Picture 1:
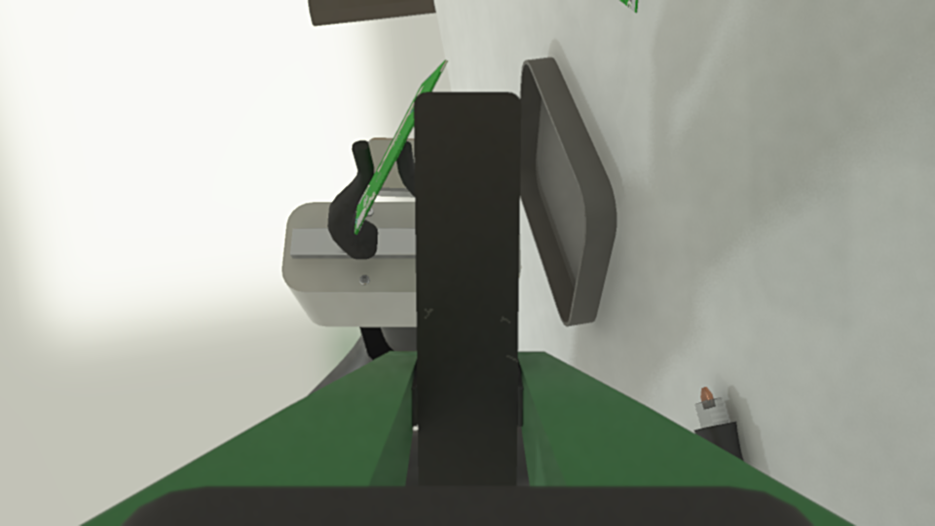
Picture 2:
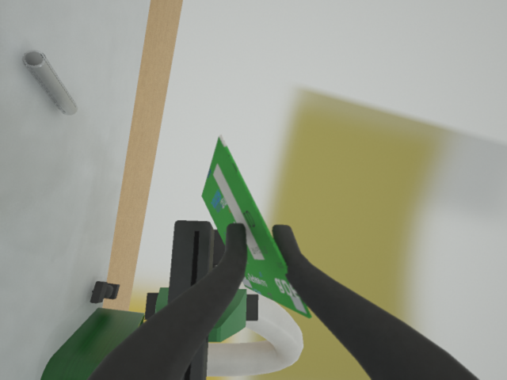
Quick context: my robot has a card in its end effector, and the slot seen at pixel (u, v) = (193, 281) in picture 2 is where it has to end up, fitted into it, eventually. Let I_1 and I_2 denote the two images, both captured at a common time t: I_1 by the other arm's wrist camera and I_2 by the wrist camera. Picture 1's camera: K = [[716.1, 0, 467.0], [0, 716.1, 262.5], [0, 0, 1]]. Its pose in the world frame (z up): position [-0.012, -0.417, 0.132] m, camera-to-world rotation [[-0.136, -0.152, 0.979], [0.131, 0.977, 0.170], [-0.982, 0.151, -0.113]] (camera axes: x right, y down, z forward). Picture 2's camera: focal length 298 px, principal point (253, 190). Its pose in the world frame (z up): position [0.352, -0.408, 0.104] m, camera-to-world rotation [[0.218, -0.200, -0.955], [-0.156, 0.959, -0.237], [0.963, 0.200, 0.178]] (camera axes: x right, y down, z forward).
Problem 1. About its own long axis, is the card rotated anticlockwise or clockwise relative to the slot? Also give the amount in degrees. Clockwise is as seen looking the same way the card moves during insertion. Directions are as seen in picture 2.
Anticlockwise, 29°

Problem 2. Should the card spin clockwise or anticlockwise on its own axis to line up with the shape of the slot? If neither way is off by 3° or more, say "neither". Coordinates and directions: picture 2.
Clockwise

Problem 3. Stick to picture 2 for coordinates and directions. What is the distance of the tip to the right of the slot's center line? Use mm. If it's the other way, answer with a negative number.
16.3

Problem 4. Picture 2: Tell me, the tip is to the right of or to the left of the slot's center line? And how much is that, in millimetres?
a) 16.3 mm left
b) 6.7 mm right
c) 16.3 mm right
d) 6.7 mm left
c

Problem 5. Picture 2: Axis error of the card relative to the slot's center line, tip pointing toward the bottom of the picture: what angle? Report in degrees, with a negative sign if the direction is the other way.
0

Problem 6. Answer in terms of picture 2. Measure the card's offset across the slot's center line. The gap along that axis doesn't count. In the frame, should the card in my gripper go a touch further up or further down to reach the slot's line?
down

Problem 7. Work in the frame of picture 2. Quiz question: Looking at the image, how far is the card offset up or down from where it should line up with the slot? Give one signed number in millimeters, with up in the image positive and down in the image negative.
+21.9 mm

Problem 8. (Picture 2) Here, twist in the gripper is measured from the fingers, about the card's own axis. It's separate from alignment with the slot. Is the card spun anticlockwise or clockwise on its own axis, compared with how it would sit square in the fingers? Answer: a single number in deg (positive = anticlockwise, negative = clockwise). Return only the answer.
29
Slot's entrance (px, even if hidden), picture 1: (457, 233)
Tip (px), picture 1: (400, 147)
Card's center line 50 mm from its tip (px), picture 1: (393, 146)
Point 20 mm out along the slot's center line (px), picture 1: (458, 224)
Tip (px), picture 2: (223, 240)
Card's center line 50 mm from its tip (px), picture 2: (239, 233)
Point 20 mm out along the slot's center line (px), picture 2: (189, 283)
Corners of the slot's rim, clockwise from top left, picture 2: (194, 230), (199, 231), (192, 335), (187, 335)
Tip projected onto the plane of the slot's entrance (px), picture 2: (223, 241)
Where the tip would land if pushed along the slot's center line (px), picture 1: (396, 148)

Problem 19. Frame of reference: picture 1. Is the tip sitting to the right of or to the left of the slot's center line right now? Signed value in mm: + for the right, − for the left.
-15.8

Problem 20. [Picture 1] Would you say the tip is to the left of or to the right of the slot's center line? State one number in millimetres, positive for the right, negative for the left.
-15.8
